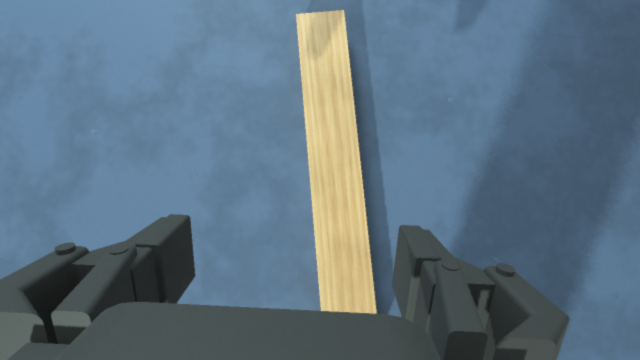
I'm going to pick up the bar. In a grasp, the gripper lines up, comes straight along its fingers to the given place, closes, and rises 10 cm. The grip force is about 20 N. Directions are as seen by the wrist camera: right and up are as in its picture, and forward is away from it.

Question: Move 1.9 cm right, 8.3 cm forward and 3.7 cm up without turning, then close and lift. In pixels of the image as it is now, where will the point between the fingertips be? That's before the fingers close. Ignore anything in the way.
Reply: (334, 163)

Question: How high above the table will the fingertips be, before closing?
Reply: 2.1 cm

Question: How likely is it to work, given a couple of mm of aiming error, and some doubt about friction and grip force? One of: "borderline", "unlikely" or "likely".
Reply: likely

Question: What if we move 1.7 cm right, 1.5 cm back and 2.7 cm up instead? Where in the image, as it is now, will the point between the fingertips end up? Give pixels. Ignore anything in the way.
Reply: (340, 181)

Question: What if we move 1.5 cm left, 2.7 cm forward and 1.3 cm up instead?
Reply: (265, 211)

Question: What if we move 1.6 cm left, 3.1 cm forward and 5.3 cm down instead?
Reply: (264, 348)

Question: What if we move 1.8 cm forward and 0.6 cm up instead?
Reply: (297, 228)
